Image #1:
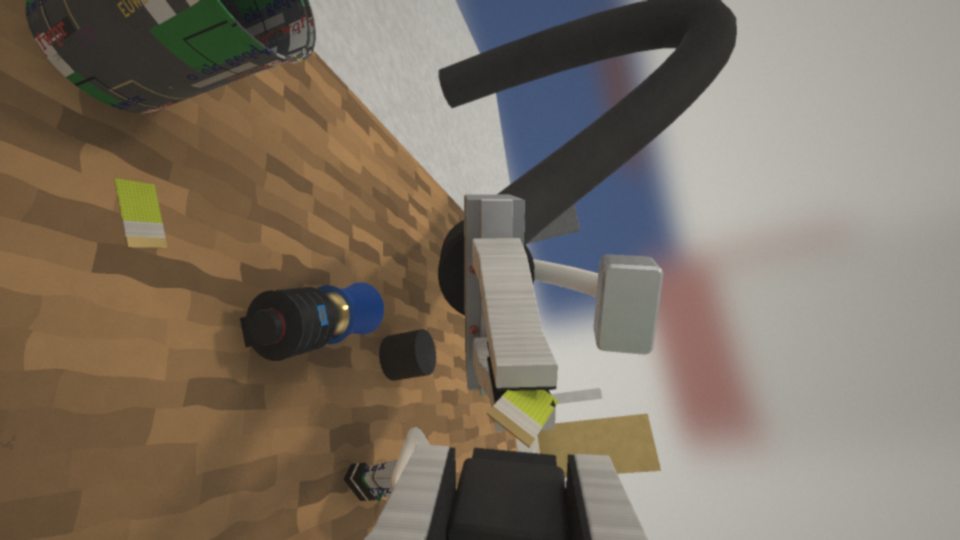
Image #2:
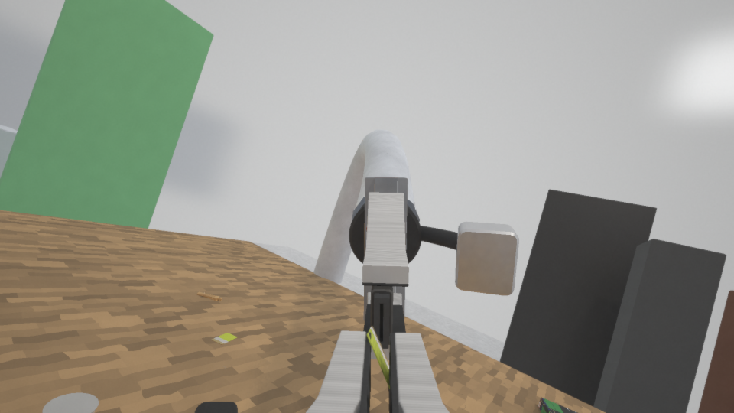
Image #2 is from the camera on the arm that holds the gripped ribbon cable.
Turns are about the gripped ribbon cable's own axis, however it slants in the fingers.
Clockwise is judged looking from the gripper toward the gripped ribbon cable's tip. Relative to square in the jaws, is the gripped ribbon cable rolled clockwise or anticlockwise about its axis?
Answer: Anticlockwise
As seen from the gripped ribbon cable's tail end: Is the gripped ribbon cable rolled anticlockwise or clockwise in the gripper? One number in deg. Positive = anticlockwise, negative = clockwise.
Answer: 26
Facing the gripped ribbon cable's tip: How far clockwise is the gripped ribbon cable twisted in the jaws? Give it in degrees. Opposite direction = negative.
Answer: 26
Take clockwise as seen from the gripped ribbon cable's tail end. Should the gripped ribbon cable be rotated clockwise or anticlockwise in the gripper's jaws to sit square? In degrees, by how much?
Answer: 26° clockwise
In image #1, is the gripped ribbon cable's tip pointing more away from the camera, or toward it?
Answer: Toward
